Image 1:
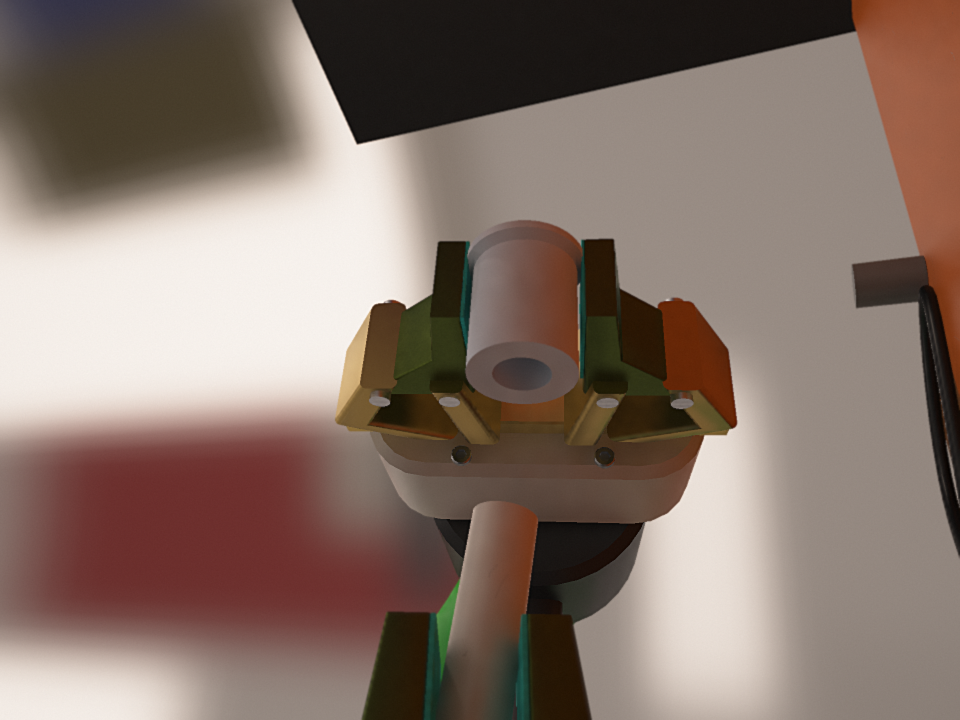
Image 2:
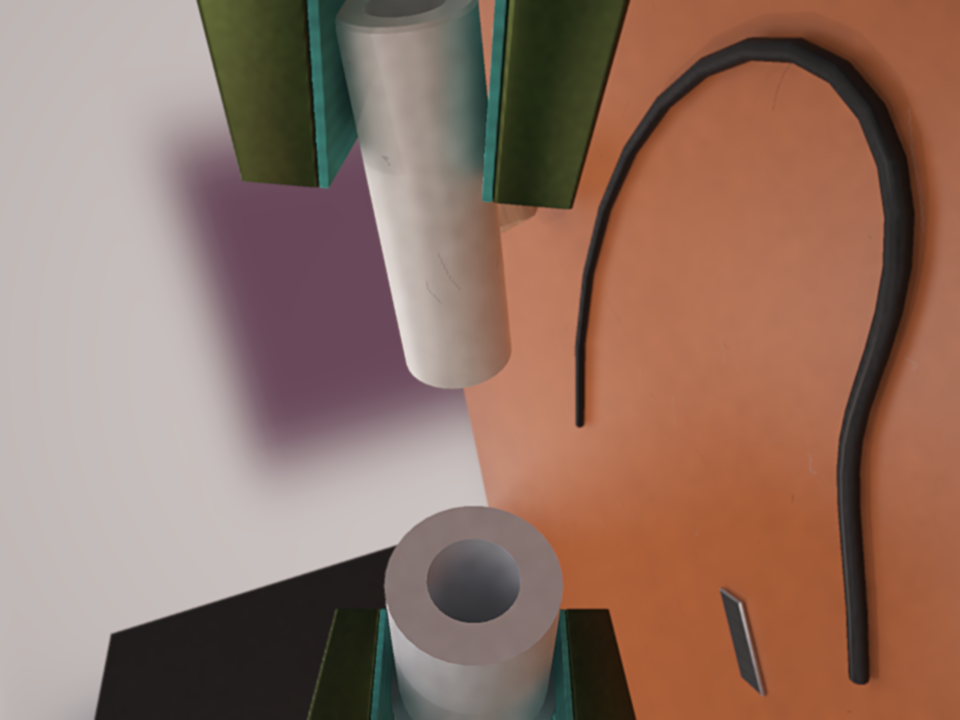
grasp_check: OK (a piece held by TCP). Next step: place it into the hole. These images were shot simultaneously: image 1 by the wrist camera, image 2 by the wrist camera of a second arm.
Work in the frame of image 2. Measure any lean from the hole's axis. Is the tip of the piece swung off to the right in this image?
Yes.
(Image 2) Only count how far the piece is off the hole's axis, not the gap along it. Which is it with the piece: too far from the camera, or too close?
Too far from the camera, 6 mm.
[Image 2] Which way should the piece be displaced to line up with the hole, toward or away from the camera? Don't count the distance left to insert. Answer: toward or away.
toward
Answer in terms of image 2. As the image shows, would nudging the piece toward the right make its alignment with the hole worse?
No
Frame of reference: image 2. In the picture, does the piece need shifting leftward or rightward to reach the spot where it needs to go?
It needs shifting rightward.
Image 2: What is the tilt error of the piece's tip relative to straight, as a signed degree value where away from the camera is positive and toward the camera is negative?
-2.6°
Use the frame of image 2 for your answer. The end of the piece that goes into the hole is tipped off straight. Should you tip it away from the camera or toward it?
away
